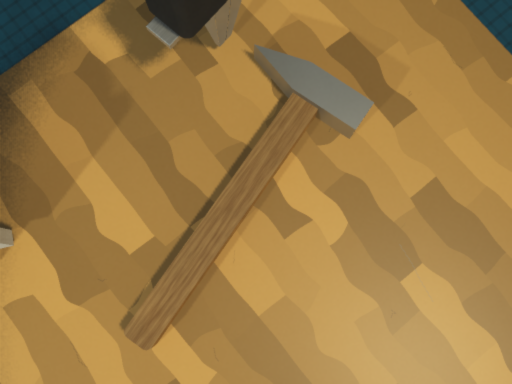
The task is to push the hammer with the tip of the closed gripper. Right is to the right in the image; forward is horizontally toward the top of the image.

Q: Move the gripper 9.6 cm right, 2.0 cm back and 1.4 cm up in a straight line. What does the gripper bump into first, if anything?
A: The hammer
